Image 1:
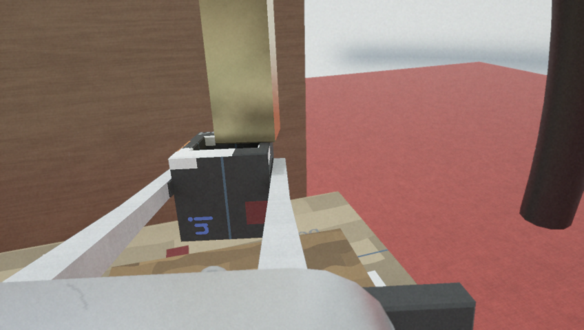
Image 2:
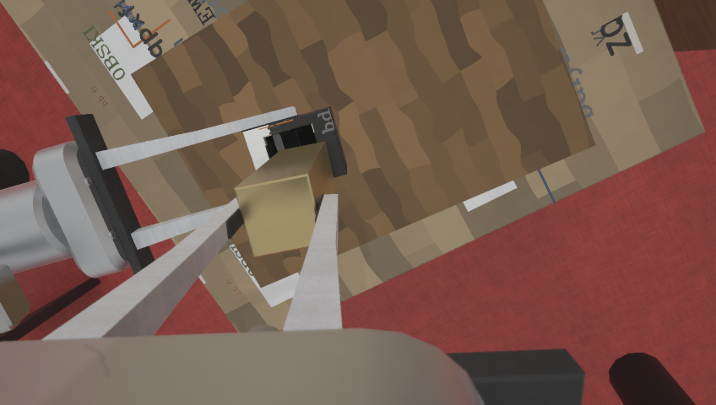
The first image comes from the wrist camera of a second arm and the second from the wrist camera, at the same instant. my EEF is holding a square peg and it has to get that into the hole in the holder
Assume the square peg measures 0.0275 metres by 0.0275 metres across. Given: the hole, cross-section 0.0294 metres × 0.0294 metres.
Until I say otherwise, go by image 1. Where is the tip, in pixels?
[250, 136]

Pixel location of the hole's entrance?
[228, 141]

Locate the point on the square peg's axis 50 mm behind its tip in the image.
[241, 27]

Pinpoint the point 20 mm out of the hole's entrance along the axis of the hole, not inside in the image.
[224, 98]

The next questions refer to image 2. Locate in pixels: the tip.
[308, 168]

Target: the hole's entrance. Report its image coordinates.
[294, 154]

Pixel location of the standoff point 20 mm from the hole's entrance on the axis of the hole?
[290, 160]

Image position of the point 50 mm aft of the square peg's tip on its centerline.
[297, 186]

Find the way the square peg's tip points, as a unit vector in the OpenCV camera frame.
[-0.01, -0.25, 0.97]

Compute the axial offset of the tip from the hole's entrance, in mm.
0.6 mm

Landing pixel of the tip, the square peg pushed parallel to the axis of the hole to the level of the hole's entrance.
[308, 167]

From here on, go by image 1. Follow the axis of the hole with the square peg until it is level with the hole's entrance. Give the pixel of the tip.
[250, 138]

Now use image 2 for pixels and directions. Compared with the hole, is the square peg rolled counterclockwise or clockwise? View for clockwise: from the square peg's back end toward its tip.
Clockwise

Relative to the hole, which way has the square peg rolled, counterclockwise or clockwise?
Clockwise

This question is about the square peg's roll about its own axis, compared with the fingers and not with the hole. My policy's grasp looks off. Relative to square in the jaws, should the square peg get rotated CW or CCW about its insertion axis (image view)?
CW

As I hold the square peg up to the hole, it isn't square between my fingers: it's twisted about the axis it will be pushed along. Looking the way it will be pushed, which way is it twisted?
Counterclockwise

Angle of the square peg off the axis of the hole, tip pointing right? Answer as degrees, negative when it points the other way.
1

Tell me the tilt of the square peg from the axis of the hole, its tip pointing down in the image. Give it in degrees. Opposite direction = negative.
0

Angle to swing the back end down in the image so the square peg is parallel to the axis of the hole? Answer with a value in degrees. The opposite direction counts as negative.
0

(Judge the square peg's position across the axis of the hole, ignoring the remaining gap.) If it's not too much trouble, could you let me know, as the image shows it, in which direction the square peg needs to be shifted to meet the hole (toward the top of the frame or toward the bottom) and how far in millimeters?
Toward the top of the frame, 7.9 mm

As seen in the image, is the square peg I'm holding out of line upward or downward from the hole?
downward
